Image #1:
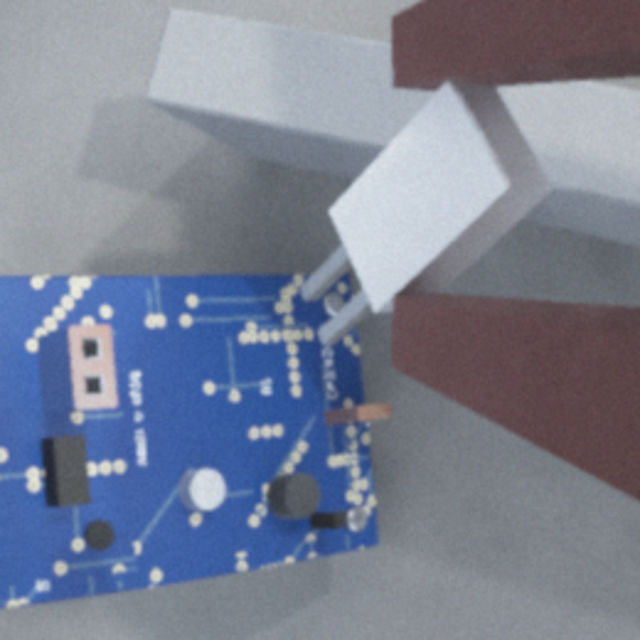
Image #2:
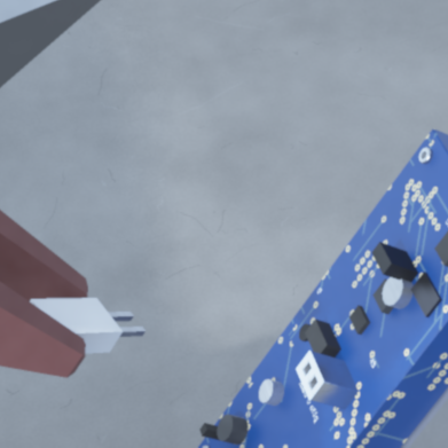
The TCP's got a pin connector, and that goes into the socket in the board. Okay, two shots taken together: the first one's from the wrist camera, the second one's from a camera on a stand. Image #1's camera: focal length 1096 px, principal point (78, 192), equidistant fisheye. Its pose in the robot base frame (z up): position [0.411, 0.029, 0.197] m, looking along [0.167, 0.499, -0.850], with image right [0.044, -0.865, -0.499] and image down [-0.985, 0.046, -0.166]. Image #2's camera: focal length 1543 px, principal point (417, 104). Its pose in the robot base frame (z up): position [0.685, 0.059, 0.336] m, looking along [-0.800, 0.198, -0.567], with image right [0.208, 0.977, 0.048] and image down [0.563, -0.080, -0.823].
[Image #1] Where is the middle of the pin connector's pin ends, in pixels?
(316, 315)
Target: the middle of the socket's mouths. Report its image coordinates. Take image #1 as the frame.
(93, 366)
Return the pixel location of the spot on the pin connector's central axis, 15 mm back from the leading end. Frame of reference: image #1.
(404, 230)
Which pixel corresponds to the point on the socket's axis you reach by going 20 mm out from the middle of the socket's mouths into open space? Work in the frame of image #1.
(166, 348)
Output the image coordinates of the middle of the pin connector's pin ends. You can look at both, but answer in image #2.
(136, 323)
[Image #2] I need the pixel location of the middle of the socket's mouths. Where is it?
(309, 375)
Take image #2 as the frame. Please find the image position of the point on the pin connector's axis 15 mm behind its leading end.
(87, 325)
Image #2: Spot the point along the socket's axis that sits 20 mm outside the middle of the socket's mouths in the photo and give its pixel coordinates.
(243, 356)
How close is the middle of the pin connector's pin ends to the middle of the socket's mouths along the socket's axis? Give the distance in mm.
50 mm
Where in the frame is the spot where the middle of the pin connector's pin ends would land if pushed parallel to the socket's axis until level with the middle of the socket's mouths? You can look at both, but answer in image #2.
(309, 373)
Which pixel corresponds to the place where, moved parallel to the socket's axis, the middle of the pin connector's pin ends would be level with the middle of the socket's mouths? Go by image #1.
(92, 371)
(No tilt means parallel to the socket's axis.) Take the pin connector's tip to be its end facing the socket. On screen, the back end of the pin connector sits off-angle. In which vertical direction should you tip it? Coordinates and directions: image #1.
Down
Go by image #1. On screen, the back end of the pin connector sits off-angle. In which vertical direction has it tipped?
Up
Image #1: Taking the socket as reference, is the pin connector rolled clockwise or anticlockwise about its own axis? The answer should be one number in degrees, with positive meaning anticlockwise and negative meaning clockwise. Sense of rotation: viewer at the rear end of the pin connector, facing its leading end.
+2
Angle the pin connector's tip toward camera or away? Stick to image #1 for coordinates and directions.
away
